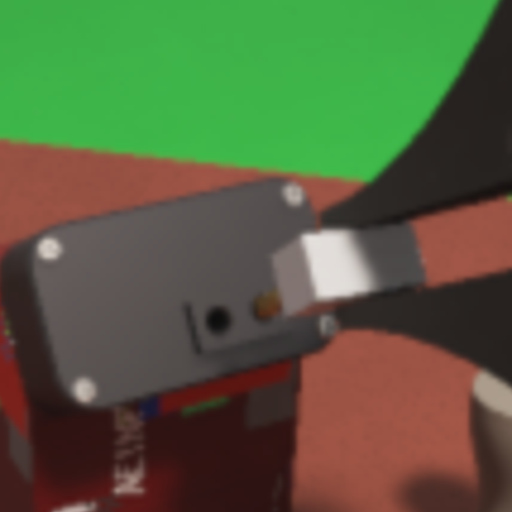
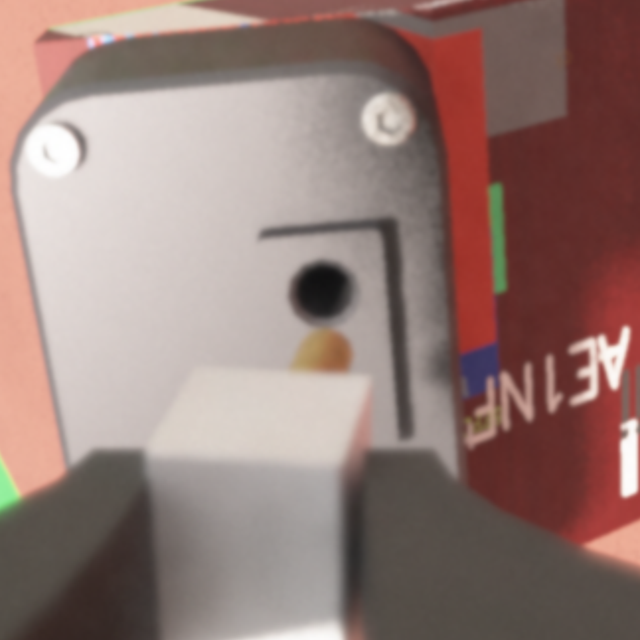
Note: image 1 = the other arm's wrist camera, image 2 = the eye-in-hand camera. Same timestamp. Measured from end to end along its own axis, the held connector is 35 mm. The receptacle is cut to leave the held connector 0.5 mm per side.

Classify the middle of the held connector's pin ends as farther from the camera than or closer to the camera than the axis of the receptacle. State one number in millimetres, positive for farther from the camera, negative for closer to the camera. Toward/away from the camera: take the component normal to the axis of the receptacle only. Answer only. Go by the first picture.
1.7
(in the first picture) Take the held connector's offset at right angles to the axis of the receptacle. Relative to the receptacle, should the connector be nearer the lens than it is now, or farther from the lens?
Nearer
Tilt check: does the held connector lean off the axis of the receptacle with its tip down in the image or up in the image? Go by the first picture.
Down
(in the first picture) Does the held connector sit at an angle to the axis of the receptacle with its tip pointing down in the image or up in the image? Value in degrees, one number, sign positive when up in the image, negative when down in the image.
-8
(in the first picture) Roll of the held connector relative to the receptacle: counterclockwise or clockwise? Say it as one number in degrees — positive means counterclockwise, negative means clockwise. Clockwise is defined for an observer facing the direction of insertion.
-5
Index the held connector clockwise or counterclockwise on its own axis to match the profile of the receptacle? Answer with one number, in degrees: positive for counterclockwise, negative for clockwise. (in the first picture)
5
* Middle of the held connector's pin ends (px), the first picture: [289, 304]
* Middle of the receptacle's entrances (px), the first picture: [242, 315]
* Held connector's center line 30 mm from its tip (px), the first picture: [355, 266]
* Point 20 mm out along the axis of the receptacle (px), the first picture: [282, 305]
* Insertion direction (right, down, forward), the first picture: [-0.34, 0.10, 0.93]
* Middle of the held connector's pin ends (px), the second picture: [326, 417]
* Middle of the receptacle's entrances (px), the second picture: [330, 351]
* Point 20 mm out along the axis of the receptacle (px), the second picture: [327, 434]
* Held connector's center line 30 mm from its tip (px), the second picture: [261, 586]
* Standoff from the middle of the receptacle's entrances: 20.1 mm
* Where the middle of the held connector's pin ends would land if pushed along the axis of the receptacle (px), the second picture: [329, 335]
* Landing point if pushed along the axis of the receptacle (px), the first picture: [248, 313]
